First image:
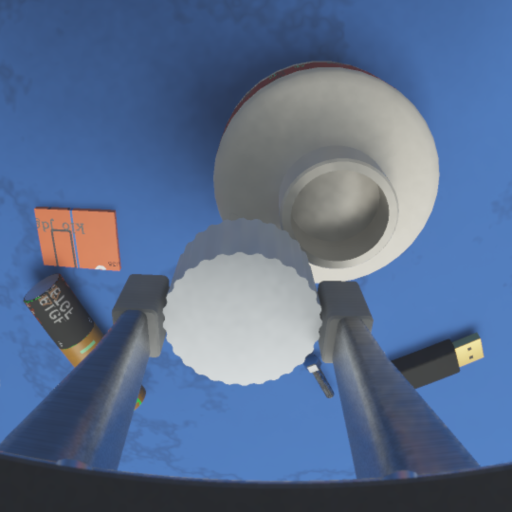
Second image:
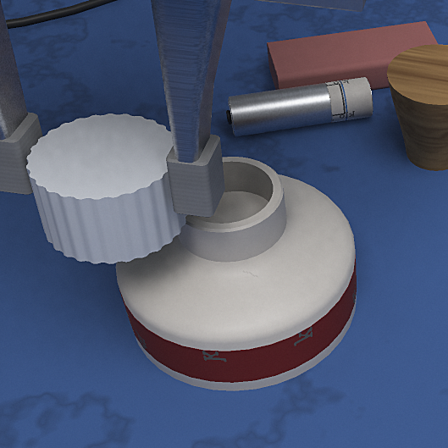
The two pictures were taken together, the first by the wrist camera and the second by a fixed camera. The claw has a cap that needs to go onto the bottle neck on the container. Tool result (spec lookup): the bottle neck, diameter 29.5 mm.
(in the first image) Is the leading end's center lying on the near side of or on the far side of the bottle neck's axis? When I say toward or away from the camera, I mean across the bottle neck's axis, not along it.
far side
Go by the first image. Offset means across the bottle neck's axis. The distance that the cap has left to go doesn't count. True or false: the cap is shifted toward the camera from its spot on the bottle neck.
False
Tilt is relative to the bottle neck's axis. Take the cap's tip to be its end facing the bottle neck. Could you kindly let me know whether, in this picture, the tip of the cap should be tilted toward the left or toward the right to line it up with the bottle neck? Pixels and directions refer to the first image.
The tip should be tilted toward the right.
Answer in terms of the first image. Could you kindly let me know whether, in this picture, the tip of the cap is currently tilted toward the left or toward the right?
The tip is tilted toward the left.
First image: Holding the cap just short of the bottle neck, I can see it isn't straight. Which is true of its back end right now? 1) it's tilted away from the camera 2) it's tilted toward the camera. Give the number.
2
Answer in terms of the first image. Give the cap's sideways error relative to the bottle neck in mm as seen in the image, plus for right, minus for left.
-25.0 mm
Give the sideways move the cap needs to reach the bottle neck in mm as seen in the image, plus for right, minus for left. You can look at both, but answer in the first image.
+25.0 mm
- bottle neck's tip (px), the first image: [340, 217]
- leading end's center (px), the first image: [243, 282]
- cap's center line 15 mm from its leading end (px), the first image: [242, 314]
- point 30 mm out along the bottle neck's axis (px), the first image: [362, 286]
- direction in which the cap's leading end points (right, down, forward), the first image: [0.03, -0.39, 0.92]
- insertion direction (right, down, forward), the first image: [0.06, -0.46, 0.89]
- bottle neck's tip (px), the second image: [226, 191]
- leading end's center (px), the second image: [117, 217]
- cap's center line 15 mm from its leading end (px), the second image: [106, 168]
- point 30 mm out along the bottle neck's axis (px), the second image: [210, 97]
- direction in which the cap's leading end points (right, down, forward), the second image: [-0.06, 0.74, 0.67]
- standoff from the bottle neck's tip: 3.7 mm
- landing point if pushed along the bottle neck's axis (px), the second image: [120, 228]
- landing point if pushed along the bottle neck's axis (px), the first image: [244, 274]
